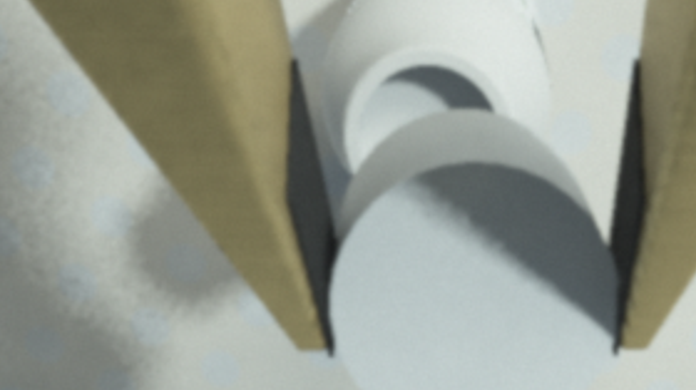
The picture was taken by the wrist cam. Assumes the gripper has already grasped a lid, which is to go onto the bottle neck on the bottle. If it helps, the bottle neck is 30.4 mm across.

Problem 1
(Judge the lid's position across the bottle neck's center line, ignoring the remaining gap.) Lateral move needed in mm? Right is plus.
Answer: -7.1 mm
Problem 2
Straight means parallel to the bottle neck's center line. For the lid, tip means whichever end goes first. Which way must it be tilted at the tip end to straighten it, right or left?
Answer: right
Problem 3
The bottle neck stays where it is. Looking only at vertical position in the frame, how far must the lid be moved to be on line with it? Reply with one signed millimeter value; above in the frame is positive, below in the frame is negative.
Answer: +0.9 mm
